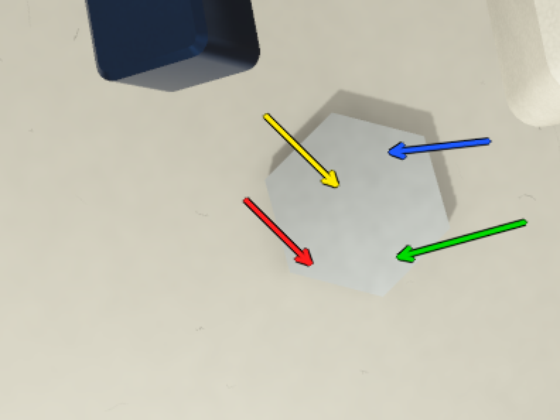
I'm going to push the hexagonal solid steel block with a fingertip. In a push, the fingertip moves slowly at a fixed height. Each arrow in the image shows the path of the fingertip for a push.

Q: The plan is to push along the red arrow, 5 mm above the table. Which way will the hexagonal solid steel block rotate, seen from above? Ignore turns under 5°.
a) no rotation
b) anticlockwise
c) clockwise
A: b
